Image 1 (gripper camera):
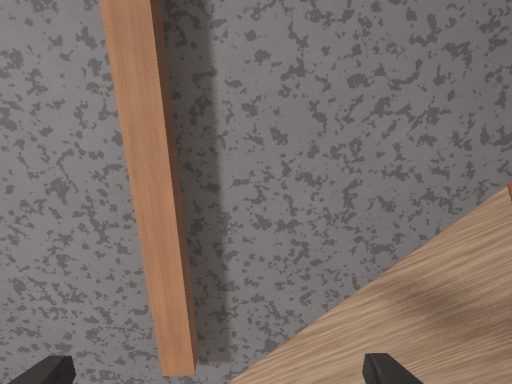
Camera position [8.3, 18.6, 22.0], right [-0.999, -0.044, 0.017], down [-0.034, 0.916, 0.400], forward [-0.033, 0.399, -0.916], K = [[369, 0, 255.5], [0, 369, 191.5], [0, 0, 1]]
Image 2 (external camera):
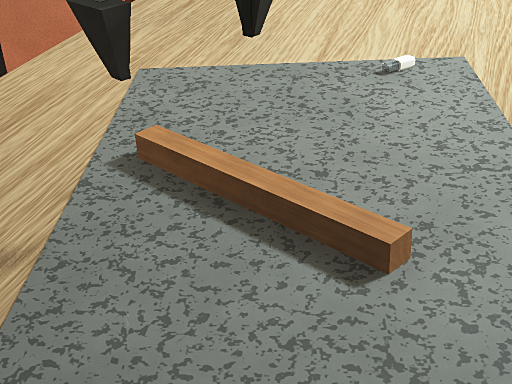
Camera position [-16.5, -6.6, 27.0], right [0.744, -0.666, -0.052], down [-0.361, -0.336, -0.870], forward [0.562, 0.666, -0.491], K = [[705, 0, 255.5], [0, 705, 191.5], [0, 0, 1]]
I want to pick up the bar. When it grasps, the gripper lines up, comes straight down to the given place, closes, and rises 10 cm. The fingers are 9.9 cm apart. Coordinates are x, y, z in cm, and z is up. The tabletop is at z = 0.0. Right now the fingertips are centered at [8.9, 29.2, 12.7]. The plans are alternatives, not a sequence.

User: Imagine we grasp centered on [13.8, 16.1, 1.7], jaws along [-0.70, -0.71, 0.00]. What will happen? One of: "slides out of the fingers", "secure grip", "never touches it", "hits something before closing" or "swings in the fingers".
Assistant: slides out of the fingers

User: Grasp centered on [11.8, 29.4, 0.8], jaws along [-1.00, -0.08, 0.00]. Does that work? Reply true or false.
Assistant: true

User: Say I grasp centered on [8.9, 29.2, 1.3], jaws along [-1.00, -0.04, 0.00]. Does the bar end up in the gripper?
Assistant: No
